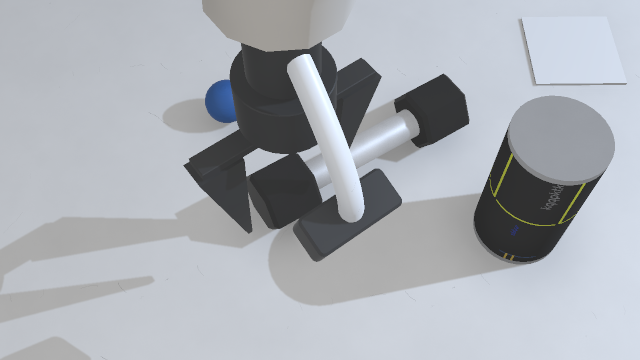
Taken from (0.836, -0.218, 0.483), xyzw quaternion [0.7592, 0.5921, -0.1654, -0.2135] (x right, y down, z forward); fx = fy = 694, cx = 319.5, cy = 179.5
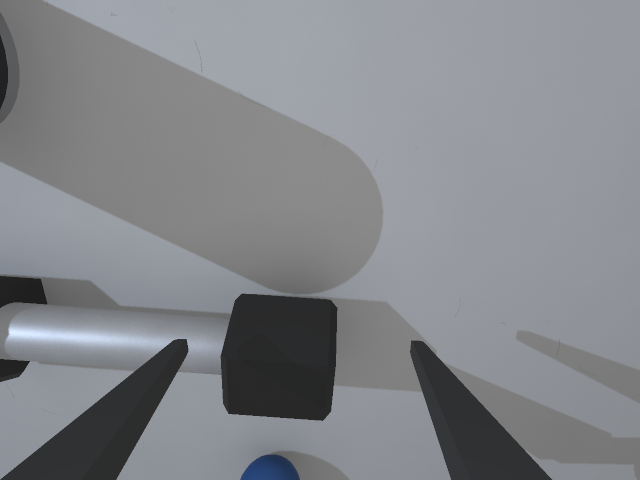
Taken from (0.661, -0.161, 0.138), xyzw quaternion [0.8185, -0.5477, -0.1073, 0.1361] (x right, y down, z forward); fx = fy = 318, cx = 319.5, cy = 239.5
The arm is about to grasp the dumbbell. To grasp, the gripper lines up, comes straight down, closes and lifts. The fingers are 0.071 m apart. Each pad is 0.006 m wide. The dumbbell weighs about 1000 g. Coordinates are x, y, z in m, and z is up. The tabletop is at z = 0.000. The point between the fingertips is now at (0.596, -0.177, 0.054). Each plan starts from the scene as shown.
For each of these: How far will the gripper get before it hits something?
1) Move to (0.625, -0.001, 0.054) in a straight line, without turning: About 0.107 m
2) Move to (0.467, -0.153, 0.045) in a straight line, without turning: All the way
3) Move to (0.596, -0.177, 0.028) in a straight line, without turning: All the way
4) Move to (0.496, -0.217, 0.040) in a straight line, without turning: All the way
